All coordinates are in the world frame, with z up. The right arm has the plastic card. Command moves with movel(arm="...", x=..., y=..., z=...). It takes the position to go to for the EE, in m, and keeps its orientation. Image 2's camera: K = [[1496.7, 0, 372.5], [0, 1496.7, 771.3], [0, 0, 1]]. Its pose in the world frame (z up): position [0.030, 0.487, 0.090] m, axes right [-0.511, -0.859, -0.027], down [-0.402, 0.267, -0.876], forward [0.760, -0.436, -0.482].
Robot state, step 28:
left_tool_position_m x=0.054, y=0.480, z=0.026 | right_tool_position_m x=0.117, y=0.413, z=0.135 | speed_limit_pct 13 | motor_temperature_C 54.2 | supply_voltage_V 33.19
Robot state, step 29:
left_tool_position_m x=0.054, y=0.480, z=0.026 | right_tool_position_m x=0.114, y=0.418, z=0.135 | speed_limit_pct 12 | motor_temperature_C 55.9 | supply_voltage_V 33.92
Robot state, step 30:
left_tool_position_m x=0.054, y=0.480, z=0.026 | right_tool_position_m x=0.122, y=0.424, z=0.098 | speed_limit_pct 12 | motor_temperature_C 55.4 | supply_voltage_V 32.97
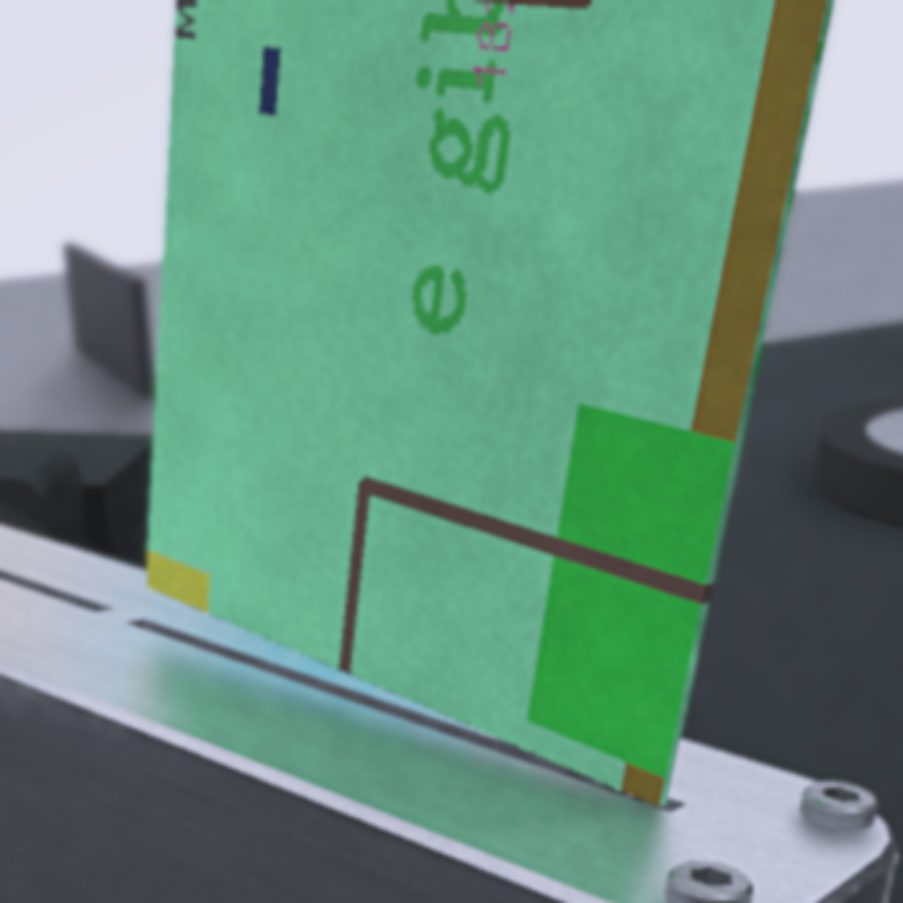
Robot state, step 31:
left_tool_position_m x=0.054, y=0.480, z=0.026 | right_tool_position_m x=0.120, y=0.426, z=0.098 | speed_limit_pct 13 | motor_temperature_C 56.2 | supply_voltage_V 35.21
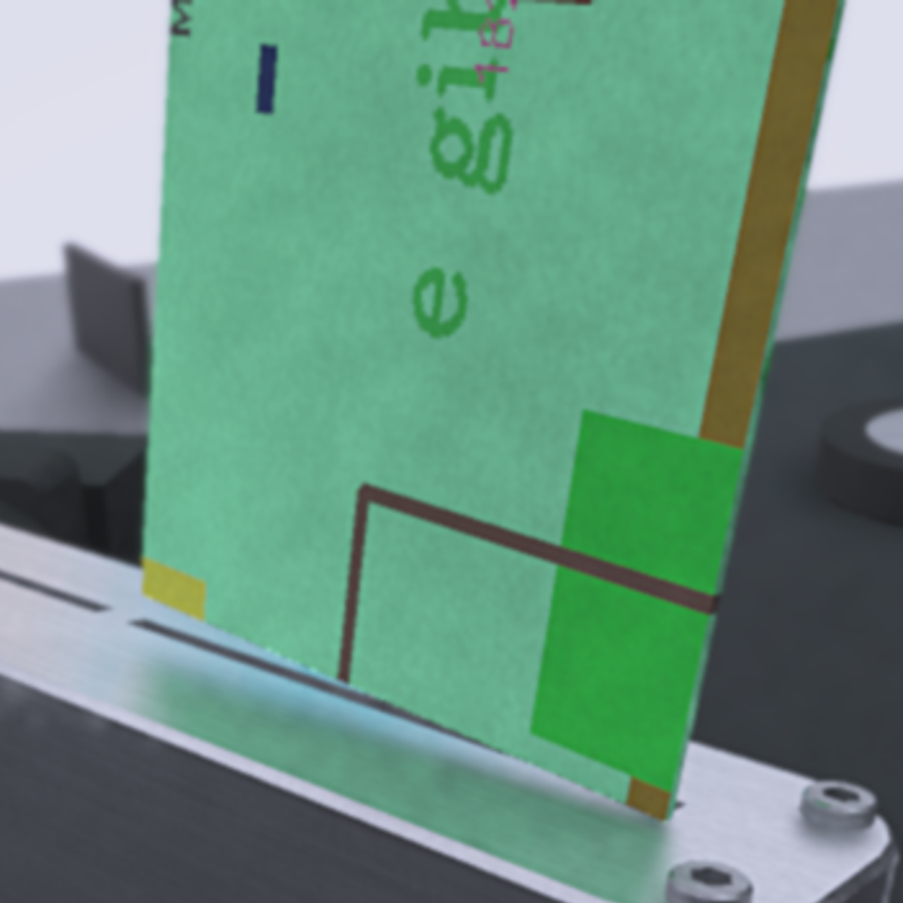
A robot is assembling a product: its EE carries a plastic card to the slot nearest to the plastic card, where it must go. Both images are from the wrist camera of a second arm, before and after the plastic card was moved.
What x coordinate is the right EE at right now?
0.120
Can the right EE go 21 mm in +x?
movel(arm="right", x=0.141, y=0.426, z=0.098)
